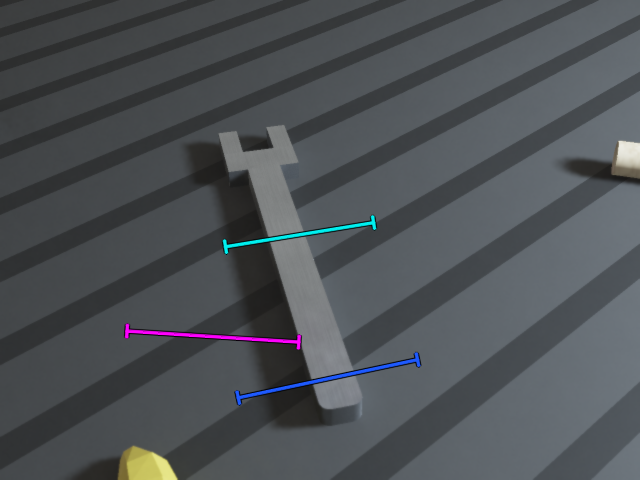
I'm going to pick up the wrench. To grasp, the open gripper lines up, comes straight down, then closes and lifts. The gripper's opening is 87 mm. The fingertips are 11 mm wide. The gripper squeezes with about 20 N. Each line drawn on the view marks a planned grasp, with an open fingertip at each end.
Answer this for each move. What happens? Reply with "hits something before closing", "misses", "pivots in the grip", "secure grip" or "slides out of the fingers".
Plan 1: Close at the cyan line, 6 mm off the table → secure grip
